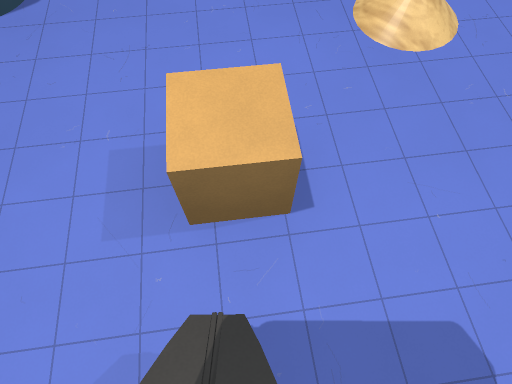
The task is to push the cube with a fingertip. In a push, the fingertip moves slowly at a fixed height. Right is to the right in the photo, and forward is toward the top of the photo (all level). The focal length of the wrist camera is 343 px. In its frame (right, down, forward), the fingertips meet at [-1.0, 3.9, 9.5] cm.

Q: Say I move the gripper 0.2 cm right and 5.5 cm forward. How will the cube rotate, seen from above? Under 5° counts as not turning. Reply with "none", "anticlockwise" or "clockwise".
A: none
